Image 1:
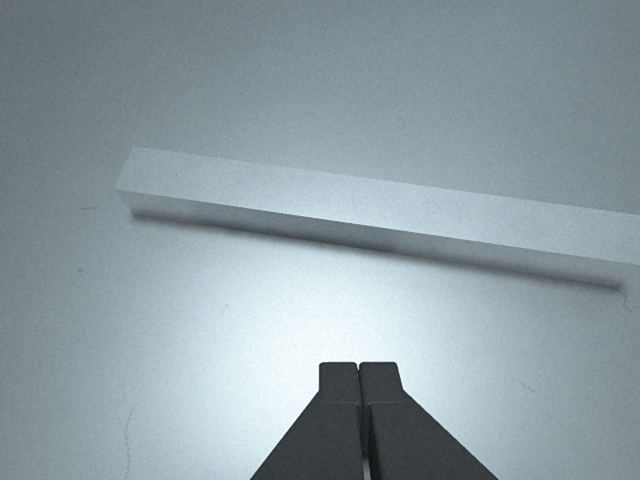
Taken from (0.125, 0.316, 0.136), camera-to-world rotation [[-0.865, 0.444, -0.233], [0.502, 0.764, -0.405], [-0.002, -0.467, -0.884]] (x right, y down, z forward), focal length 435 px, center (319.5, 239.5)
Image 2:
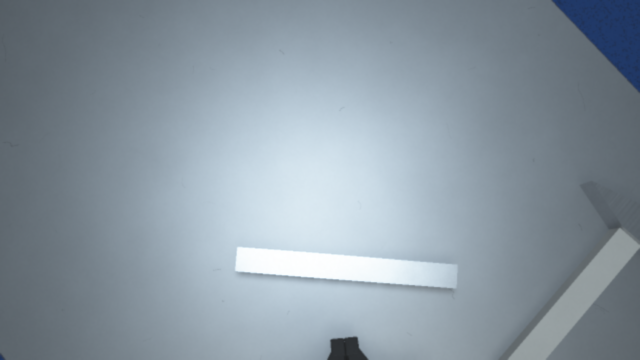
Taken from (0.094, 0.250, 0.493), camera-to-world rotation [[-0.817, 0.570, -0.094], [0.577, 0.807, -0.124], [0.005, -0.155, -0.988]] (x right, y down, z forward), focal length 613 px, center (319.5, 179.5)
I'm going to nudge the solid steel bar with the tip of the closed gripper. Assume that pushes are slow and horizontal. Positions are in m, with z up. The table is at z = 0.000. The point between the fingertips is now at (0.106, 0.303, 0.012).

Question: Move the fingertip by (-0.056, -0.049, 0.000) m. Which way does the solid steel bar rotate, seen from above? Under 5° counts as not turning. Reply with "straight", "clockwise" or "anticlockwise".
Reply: anticlockwise

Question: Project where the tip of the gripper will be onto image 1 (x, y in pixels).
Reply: (417, 175)

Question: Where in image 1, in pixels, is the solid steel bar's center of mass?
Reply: (370, 214)
